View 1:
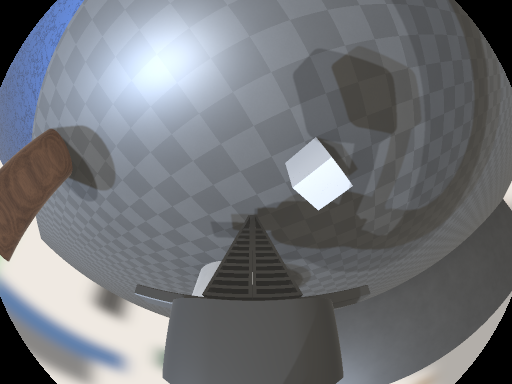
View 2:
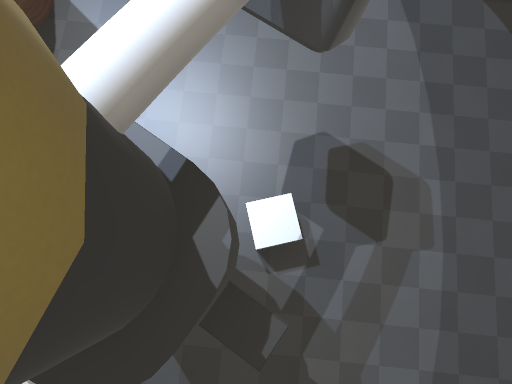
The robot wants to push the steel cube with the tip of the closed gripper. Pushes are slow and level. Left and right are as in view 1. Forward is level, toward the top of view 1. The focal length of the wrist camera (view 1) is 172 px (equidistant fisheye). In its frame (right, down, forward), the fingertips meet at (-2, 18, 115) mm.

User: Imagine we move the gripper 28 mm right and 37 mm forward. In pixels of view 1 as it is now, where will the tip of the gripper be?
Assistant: (302, 172)

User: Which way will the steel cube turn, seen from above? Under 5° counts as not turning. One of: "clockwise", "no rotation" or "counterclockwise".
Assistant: clockwise

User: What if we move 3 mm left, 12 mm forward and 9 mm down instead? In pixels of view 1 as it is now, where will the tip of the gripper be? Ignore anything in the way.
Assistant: (247, 196)
